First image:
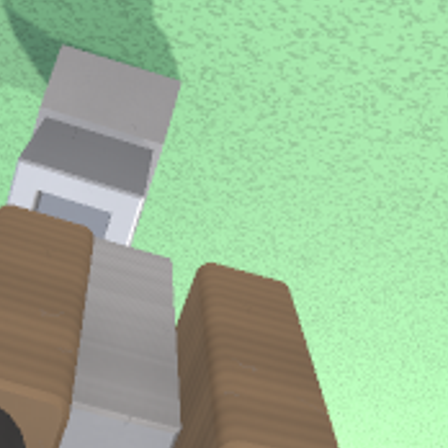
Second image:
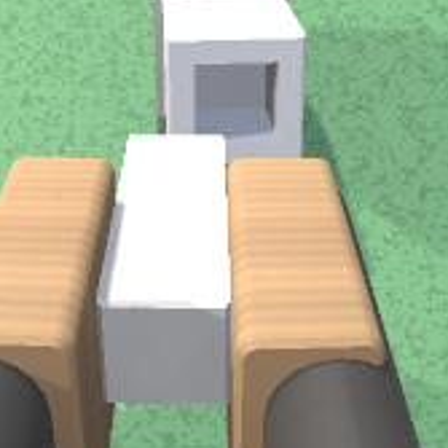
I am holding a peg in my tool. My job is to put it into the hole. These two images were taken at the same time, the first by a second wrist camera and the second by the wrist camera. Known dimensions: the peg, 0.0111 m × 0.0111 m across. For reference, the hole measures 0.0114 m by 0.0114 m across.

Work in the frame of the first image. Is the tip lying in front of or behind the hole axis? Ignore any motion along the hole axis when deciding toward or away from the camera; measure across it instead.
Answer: in front
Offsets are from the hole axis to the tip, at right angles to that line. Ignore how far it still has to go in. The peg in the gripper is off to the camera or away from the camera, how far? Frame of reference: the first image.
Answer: To the camera, 3.1 mm.
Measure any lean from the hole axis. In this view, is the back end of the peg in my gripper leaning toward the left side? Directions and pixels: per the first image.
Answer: No
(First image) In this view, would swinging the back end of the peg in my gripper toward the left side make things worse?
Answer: No
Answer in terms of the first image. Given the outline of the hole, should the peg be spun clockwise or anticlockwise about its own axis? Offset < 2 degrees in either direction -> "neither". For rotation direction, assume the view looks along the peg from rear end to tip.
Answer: neither
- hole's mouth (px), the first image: [63, 236]
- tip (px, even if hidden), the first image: [116, 282]
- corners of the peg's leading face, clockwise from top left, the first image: [89, 236], [167, 259], [143, 326], [67, 305]
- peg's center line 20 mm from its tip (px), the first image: [110, 366]
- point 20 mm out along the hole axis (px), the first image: [39, 297]
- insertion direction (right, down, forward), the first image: [0.06, -0.27, 0.96]
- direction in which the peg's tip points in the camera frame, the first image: [0.00, -0.29, 0.96]
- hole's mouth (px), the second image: [236, 103]
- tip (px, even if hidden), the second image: [176, 175]
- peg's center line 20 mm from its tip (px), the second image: [171, 259]
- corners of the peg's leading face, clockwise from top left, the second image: [133, 136], [219, 136], [218, 213], [135, 213]
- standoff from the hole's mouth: 15.9 mm
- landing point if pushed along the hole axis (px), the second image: [172, 126]
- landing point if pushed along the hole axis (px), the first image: [127, 235]
